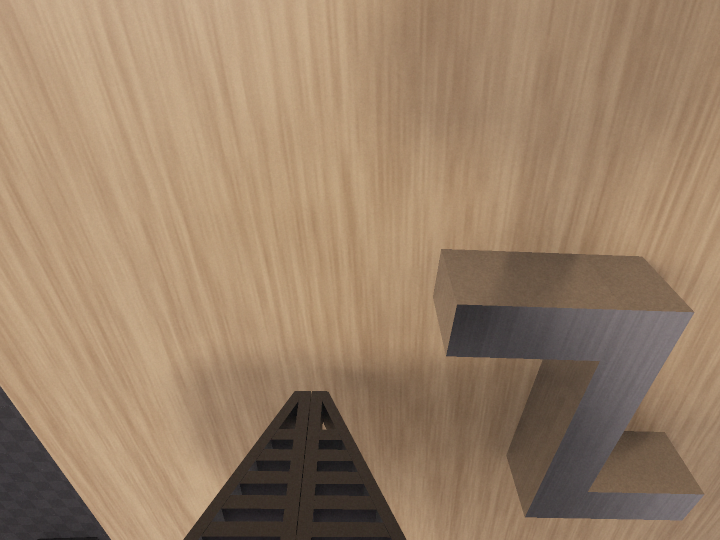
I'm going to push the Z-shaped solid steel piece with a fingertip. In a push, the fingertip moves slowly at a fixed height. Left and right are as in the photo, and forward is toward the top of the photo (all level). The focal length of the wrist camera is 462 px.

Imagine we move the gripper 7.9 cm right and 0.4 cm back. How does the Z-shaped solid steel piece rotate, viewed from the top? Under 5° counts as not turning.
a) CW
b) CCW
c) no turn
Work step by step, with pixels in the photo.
The push goes from [312, 401] to [603, 410].
In the photo, it goes mostly right.
The center of mass is at [576, 401]. Projected to the push's height, it's at [580, 408].
The push's line passes through the center of mass.
Pushing right, through the center of mass, slides it with almost no turn.
Answer: c

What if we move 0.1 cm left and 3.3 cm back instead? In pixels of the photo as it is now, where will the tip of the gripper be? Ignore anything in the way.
[313, 472]

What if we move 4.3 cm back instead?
[319, 490]
